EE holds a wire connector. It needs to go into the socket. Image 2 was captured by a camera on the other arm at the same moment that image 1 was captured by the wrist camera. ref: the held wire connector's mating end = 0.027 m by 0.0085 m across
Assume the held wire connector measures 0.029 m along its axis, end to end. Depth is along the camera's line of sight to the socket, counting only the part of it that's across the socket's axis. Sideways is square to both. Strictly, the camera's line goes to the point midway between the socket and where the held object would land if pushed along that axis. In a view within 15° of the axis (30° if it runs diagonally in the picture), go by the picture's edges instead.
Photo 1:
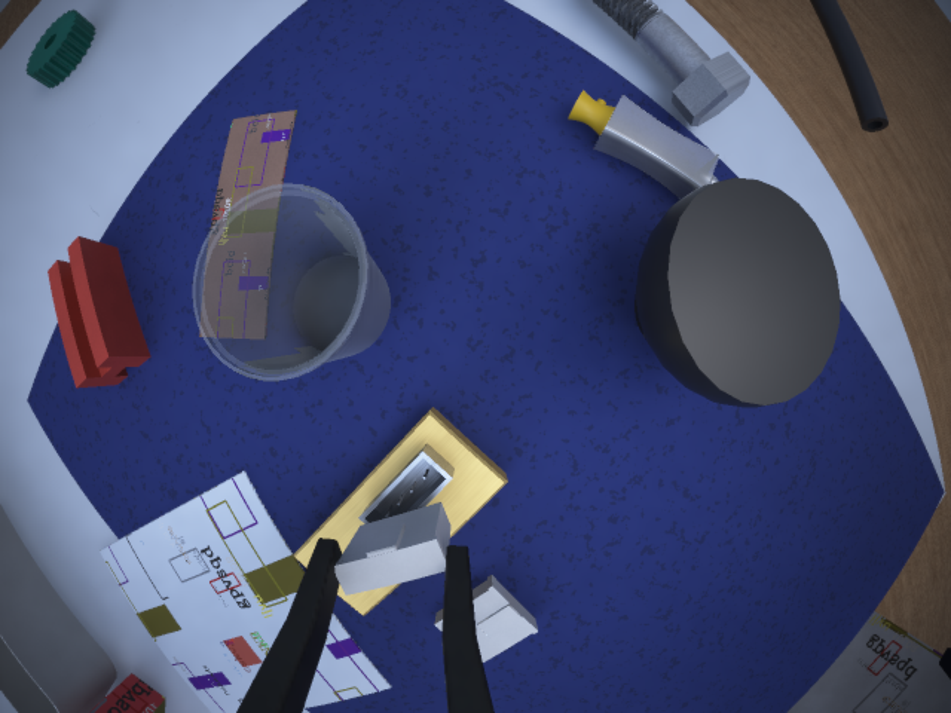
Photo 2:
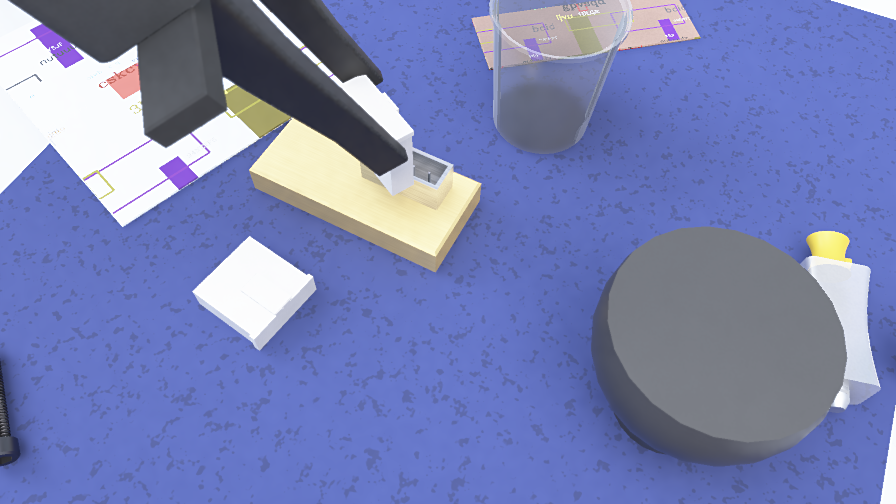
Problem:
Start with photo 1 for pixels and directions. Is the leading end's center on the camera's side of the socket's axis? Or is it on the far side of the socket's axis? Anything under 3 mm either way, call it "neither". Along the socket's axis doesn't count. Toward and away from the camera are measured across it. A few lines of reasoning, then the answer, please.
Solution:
Photo 1: leading end at (405,526), socket at (404,499)
Photo 2: leading end at (381,164), socket at (406,160)
Let g be the gap along the axis, d the offset away from photo 1's camera, and s the offset to the right in photo 1
s ≈ 3.6 mm
In photo 1 it looks 7.4 mm out along the axis: 0.36 g + 0.93 d - 0.03 s = 7.4
In photo 2 it looks -1.1 mm out along the axis: 0.62 g + 0.17 d - 0.77 s = -1.1
Solving: g = 0.5 mm, d = 7.9 mm
Answer: Far side

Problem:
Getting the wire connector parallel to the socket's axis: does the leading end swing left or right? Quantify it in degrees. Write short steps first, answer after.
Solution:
Leading end at (405,526)
20 mm back along its center line: (394,554)
If it were straight, that would be at (393,553)
The difference has a component of 1.1 px right
At about 3.8 px/mm, that's 1.1 / 3.8 = 0.3 mm
Its rear end leans asin(0.3 / 20) = 1° that way, so its leading end points left
Answer: Right, 1 degree

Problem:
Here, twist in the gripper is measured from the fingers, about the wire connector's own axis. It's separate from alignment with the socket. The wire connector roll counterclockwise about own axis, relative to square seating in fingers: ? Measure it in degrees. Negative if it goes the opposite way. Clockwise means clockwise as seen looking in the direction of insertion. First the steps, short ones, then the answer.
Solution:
Across its leading end, its midline runs from (365,536) to (446,513)
Square in the fingers, that would run from (362,523) to (449,527)
So it's rolled about 19° counterclockwise
Answer: 19

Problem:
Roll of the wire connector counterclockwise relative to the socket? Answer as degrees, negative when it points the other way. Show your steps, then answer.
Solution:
Across its leading end, its midline runs from (365,536) to (446,513)
Matched to the socket, that would run from (377,552) to (434,497)
So it's rolled about 27° clockwise
Answer: -27
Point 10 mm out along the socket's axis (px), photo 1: (398,510)
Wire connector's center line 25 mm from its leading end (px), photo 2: (376,115)
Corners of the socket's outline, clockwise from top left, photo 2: (378,135), (448,166), (435,185), (364,154)
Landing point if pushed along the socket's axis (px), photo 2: (381,165)
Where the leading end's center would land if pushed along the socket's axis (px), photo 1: (405,525)

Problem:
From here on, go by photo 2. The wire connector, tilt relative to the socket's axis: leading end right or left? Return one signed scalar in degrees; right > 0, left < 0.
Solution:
0
